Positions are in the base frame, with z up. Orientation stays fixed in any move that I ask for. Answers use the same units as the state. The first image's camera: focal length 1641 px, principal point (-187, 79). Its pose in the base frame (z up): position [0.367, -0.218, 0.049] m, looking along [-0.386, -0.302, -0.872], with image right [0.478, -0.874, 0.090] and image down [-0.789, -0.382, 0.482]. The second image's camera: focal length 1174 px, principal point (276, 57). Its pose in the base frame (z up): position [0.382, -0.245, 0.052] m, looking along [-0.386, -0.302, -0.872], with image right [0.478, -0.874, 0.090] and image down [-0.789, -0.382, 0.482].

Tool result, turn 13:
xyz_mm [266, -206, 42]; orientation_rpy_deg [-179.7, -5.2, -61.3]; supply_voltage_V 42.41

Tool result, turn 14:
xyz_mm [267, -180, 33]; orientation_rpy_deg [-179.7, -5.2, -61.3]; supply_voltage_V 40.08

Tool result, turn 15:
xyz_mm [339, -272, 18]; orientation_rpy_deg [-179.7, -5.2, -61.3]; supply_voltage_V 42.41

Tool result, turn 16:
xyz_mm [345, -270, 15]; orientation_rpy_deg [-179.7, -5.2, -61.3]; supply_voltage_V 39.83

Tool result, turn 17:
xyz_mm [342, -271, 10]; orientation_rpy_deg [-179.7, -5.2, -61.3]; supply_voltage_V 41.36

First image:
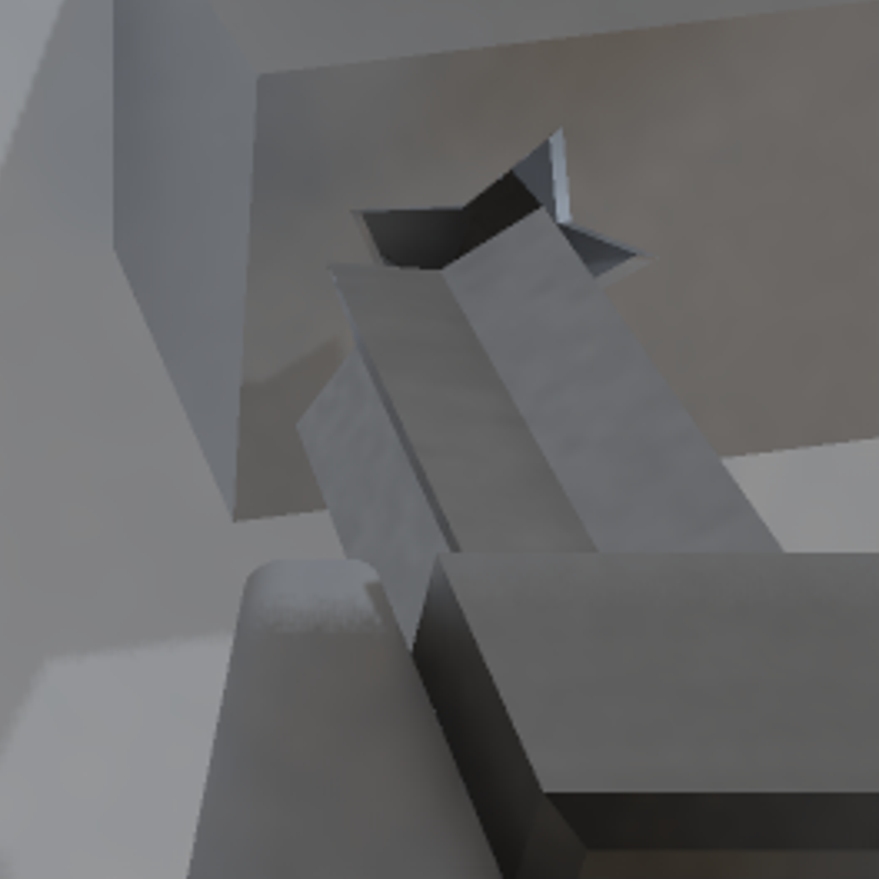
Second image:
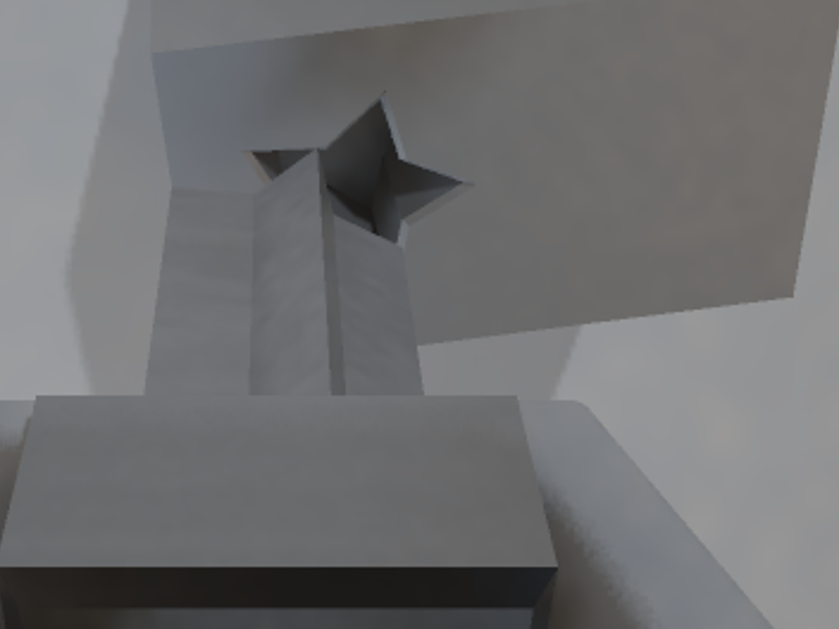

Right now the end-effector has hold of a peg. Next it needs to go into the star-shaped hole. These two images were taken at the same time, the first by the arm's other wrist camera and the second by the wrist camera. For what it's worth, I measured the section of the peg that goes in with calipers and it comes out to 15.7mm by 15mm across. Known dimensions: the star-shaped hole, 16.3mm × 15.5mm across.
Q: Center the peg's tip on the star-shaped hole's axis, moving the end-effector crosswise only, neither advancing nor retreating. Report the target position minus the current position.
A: [0, -7, 0]
